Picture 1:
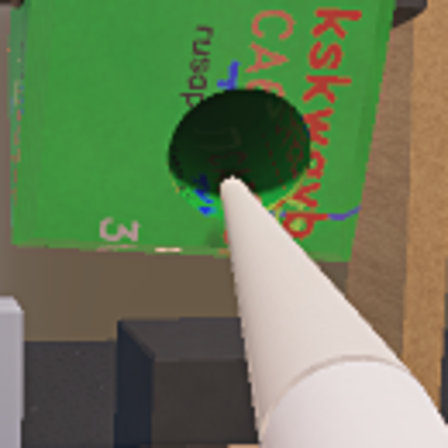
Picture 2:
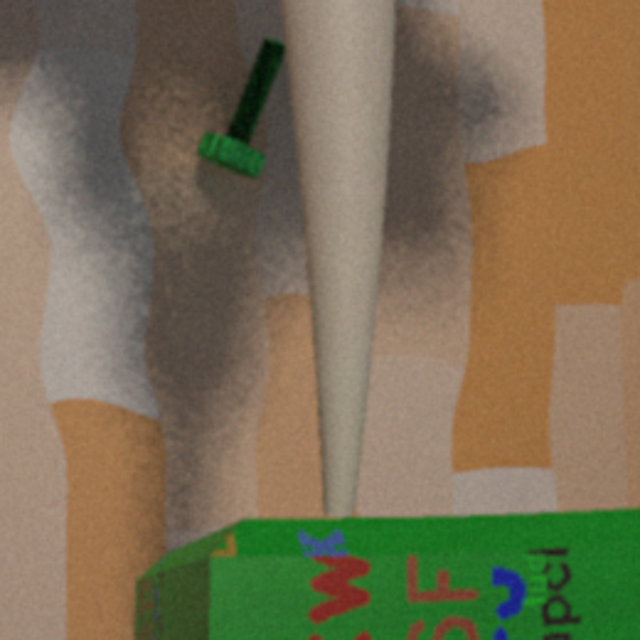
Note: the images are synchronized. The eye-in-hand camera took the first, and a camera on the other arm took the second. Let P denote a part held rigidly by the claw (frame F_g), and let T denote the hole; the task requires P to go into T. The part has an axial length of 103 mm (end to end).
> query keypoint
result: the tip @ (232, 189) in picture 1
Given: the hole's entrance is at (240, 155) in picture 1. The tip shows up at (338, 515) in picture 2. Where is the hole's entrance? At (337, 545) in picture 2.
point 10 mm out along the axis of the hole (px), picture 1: (258, 211)
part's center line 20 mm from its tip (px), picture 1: (273, 277)
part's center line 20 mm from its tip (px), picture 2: (343, 209)
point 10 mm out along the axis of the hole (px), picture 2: (334, 389)
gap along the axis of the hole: 0.21 cm
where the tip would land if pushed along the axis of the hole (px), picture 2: (338, 547)
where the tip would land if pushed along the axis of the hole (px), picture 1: (228, 178)
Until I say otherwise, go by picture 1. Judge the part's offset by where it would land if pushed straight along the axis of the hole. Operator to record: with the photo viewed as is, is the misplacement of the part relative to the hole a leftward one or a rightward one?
Leftward
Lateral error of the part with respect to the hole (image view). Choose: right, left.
Left
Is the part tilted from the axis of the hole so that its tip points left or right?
left
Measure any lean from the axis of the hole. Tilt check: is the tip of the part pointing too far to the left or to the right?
left
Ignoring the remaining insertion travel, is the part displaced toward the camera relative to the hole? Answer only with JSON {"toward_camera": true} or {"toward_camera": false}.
{"toward_camera": false}
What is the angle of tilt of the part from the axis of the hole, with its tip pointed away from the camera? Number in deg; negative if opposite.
+8.4
